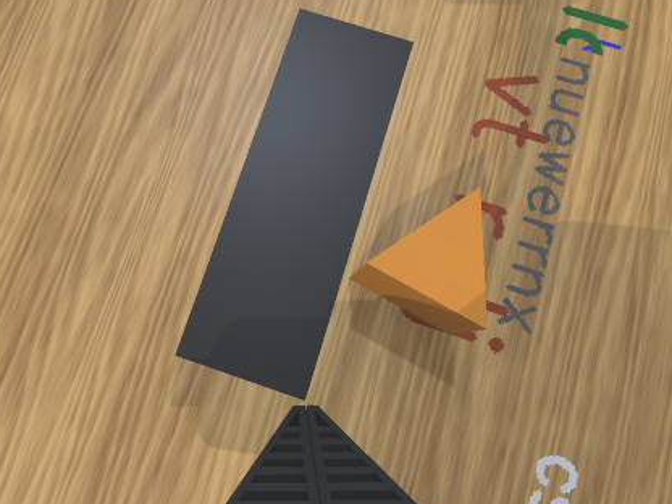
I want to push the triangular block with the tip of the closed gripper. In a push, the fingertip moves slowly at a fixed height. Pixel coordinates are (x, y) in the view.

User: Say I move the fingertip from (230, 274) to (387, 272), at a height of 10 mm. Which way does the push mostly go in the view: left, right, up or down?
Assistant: right

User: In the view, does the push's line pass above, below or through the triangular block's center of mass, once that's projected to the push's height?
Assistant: Through it

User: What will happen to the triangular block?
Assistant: It slides along with almost no turn.
